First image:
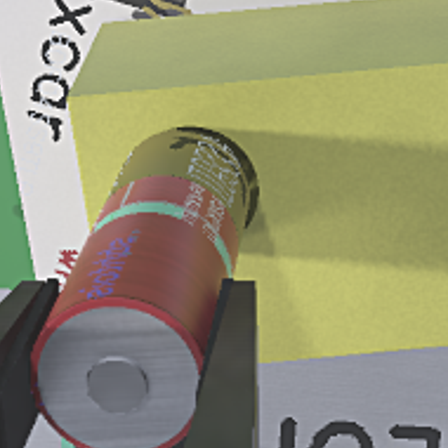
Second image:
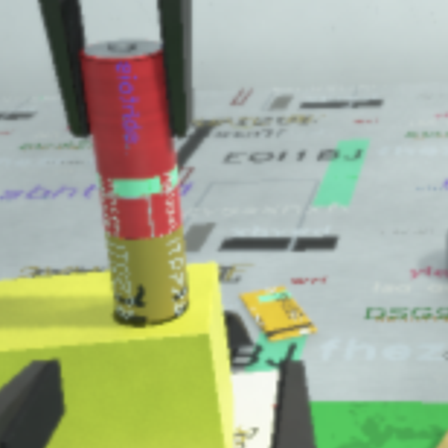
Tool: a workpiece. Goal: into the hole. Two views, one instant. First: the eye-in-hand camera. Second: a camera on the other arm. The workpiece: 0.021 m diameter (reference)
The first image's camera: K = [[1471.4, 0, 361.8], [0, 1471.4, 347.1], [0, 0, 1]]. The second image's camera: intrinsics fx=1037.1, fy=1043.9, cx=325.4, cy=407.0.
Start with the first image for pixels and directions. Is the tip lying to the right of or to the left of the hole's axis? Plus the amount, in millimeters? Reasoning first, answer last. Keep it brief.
Tip at (184, 192), hole at (192, 190)
Gap along the axis ≈ 1.7 mm
Pushed straight in, it lands at (185, 188)
Its miss has a component of 7.4 px to the left
Scale that way ≈ 6.26 px/mm
Offset = 7.4 / 6.26 = 1.2 mm
Final answer: 1.2 mm left

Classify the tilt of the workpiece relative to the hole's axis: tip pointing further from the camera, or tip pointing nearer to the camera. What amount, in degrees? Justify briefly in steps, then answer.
If it were straight, the workpiece would be seen about 20° from end-on
It's seen about 20° from end-on
Its rear end leans 20 - 20 = 0°
Final answer: 0°

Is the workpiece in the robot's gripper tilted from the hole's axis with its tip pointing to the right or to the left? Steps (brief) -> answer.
Tip at (184, 192)
50 mm back along its center line: (141, 314)
If it were straight, that would be at (161, 320)
The difference has a component of 20.7 px to the left
At about 7.82 px/mm, that's 20.7 / 7.82 = 2.6 mm
Its rear end leans asin(2.6 / 50) = 3° that way, so its tip points to the right
Final answer: Right
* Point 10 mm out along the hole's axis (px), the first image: (188, 212)
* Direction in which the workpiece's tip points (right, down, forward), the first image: [0.00, -0.41, 0.91]
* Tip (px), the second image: (152, 305)
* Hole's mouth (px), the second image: (150, 310)
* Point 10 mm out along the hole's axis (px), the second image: (144, 277)
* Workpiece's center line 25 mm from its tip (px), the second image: (143, 221)
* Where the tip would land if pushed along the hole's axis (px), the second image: (153, 310)

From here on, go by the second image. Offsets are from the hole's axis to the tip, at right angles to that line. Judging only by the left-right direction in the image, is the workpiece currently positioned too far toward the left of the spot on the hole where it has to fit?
No

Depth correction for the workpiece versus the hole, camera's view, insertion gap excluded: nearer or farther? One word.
farther

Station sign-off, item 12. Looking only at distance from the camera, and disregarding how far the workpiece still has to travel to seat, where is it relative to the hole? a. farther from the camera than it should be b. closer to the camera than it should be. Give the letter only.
b
